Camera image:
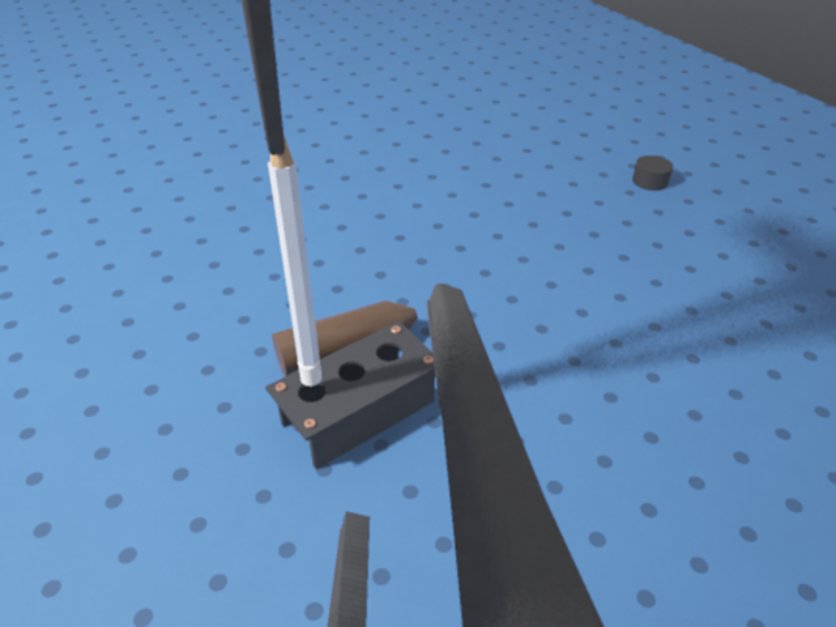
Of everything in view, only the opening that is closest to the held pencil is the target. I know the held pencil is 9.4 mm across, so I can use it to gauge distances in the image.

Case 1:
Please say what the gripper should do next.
It's lined up and straight, so slide it straight in.
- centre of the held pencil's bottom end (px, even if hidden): (311, 379)
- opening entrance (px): (312, 391)
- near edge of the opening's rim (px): (313, 402)
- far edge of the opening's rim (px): (310, 381)
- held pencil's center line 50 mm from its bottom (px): (300, 296)
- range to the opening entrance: 32.0 cm
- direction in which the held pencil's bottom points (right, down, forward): [-0.01, 0.74, 0.67]
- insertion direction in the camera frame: [-0.01, 0.75, 0.66]
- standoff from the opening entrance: 8 mm
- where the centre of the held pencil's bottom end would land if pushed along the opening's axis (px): (313, 391)
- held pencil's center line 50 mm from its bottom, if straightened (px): (300, 296)
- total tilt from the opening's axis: 0.5°
